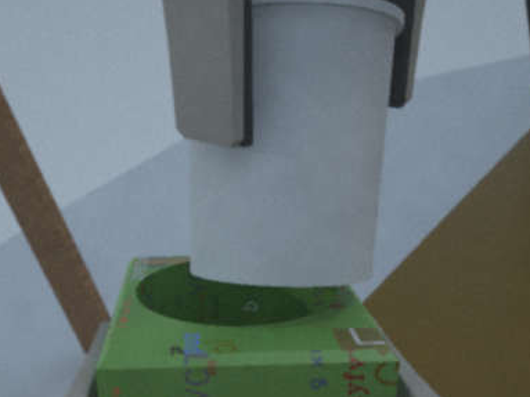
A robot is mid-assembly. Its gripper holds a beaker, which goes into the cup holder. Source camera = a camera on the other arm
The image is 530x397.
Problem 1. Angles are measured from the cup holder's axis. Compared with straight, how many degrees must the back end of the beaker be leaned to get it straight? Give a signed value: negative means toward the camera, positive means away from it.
-11.1°
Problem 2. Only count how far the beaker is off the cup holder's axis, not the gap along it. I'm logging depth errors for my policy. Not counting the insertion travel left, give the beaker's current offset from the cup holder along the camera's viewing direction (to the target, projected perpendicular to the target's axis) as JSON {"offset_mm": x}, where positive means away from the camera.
{"offset_mm": -9.3}
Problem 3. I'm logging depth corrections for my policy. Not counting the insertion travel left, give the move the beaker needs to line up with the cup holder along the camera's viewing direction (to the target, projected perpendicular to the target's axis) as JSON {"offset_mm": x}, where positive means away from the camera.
{"offset_mm": 9.3}
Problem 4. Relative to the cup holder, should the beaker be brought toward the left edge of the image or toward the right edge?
It should be brought toward the left edge.
